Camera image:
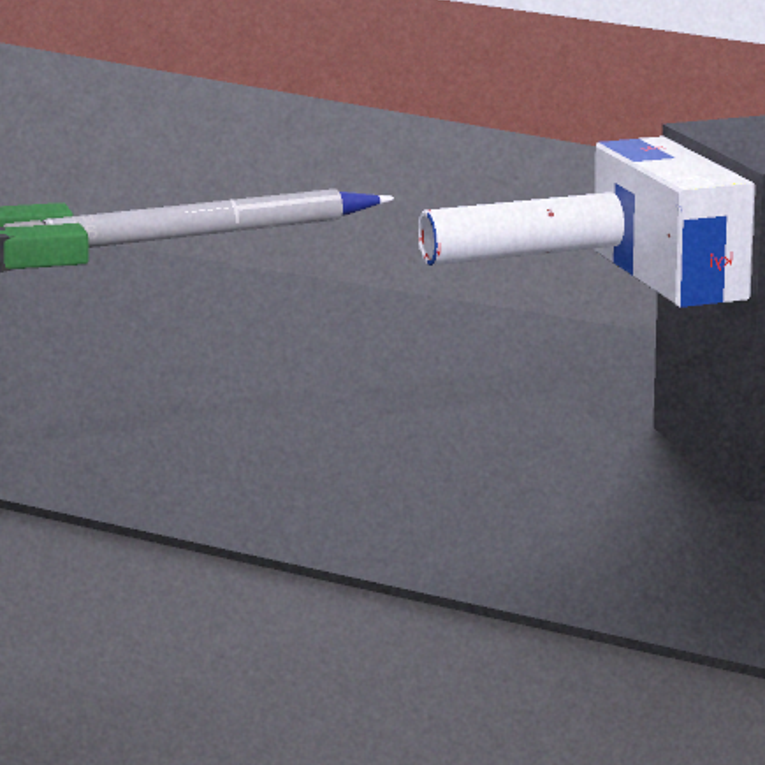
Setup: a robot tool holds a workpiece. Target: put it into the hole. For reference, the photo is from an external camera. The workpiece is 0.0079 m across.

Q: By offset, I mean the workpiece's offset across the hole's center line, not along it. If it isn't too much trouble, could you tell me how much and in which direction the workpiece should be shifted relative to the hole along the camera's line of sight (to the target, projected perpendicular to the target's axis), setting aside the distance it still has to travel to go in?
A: 2.8 mm away from the camera

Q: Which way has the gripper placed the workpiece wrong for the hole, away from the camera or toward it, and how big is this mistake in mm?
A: Toward the camera, 2.8 mm.

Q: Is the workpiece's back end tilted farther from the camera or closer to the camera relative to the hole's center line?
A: closer

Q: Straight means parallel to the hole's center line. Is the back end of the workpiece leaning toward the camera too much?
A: Yes

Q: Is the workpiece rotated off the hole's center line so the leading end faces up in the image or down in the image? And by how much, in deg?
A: up, 1 deg

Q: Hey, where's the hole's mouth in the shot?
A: (426, 238)

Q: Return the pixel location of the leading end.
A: (392, 198)

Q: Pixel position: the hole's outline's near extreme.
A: (433, 237)

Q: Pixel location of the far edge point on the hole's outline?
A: (419, 238)

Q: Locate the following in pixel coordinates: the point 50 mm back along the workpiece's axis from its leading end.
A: (205, 218)

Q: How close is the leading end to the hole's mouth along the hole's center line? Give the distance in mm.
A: 8.9 mm

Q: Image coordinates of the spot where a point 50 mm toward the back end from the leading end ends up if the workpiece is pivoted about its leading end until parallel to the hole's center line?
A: (201, 216)

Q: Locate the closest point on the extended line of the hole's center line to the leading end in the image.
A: (393, 241)

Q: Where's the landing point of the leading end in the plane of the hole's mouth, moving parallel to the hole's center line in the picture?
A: (425, 195)
